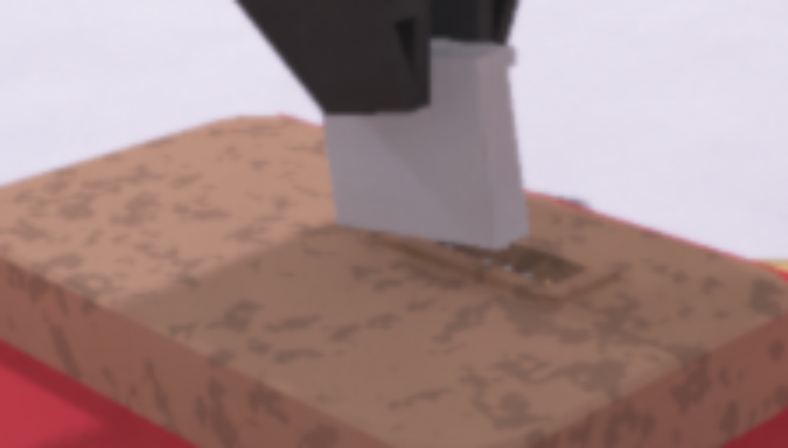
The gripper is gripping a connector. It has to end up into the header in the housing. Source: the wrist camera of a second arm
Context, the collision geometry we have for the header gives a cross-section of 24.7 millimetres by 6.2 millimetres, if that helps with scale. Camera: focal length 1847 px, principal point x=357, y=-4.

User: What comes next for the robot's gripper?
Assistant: Swing the connector's top 6° right and 5° closer to the camera, pivoting on its leading end. Twist it 3° clockwise, as seen from its top. Move the connector 6.2 mm right and 4.9 mm farther from the camera. Then slide it straight in.

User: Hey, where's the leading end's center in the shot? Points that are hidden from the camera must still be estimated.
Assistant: x=430, y=231

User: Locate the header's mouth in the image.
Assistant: x=487, y=247

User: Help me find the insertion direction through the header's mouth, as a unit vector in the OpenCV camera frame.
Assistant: [0.04, 0.97, 0.25]

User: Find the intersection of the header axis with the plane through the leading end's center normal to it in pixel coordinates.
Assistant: x=486, y=213
